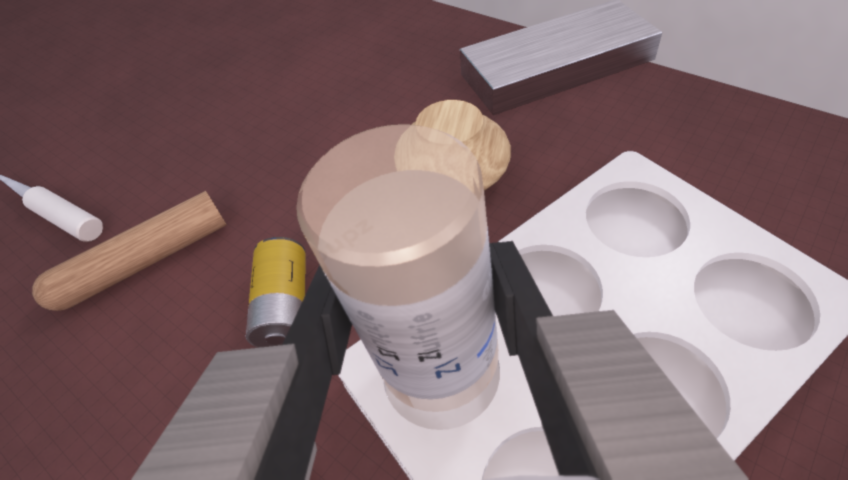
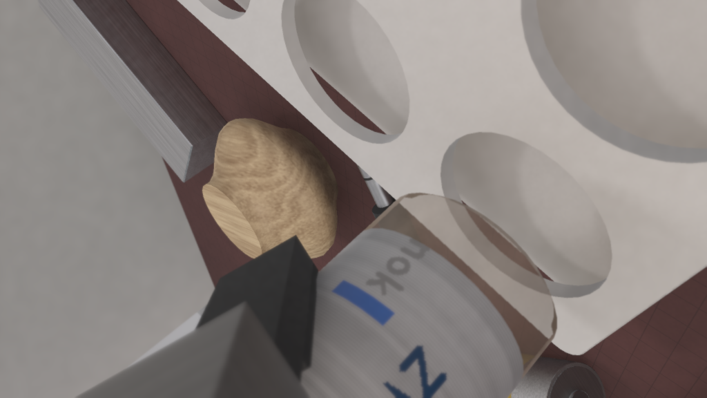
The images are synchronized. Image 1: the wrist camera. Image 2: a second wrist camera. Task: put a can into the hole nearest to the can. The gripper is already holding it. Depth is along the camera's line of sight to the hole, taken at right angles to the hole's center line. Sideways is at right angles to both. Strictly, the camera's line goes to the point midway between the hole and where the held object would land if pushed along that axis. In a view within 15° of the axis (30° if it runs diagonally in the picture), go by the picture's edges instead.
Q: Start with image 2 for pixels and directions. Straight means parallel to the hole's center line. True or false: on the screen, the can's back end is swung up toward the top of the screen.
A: False
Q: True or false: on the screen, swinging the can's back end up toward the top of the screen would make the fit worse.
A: False
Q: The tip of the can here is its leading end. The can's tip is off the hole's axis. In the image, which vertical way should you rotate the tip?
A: Down
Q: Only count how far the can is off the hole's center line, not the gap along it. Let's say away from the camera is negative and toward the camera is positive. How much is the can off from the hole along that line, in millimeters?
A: +2.5 mm
